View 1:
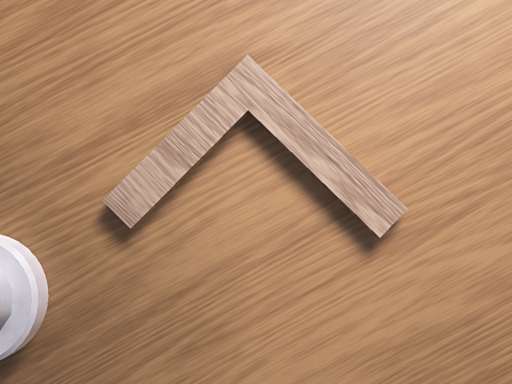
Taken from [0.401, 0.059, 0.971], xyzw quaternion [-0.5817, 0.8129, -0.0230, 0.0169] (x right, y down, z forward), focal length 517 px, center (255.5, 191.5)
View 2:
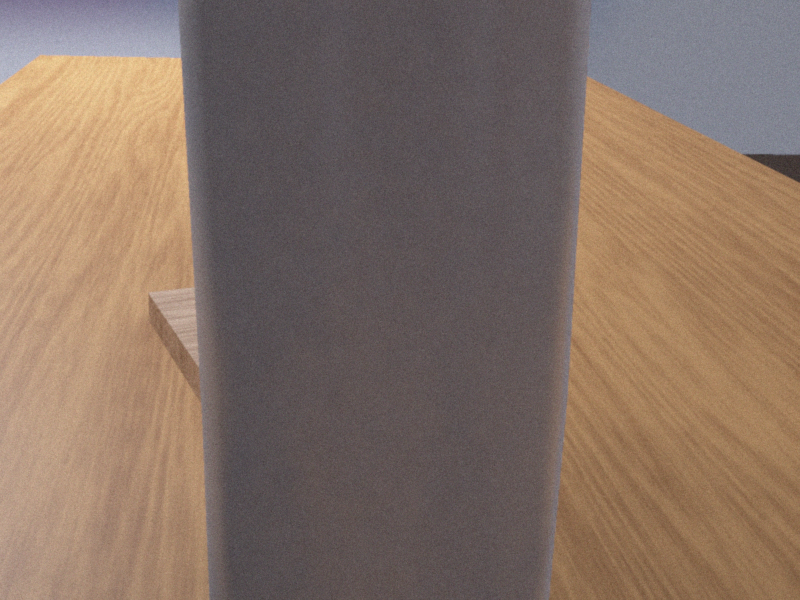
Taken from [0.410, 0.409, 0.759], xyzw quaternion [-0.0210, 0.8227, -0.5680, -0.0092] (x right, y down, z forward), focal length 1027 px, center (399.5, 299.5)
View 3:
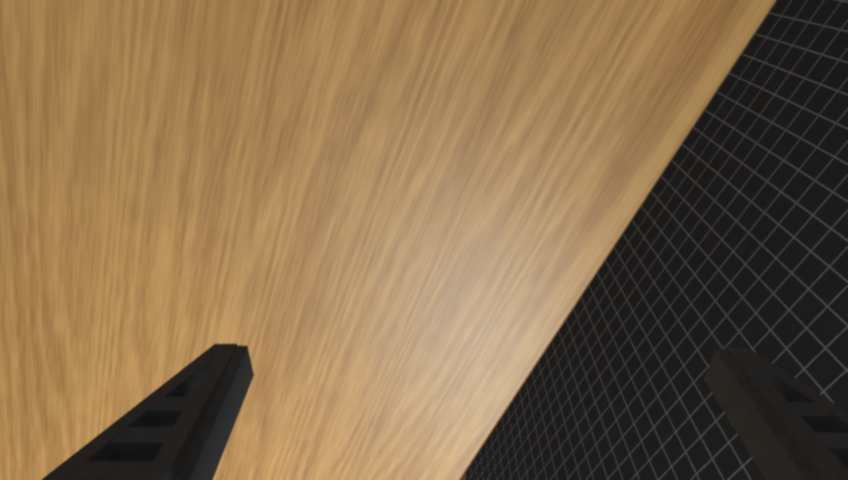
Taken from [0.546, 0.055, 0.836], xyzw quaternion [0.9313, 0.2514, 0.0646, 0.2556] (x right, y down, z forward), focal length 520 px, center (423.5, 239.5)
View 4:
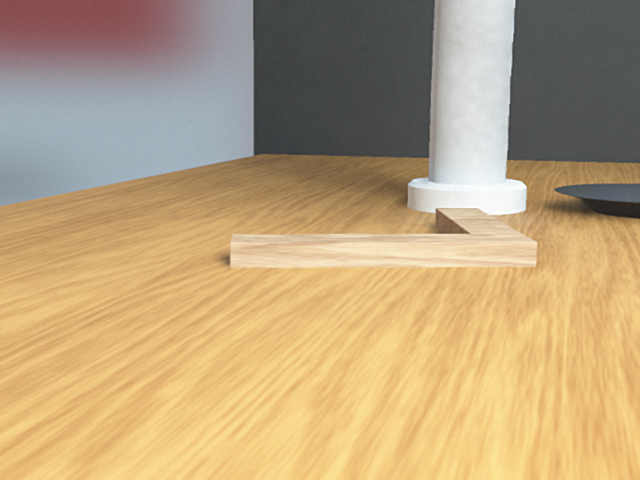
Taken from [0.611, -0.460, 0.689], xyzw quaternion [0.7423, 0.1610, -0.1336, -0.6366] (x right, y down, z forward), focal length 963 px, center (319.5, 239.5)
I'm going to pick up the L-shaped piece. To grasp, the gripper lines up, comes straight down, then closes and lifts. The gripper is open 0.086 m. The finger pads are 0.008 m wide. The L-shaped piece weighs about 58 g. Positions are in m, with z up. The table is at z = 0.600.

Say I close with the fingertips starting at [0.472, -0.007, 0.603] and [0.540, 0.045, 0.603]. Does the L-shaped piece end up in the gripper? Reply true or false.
false

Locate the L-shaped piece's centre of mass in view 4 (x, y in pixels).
[424, 241]
